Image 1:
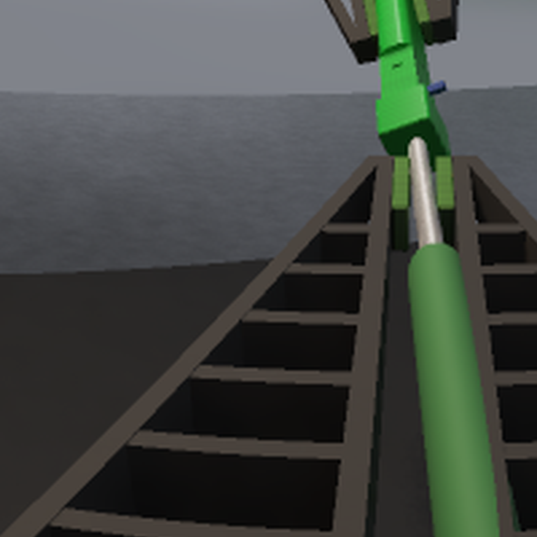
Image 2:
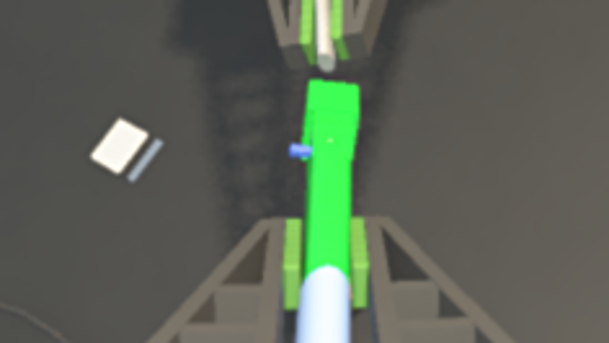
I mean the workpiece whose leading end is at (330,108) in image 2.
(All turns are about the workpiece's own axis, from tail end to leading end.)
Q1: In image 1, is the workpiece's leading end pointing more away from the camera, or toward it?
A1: toward
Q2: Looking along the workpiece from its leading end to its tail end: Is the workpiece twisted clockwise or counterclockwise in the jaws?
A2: counterclockwise
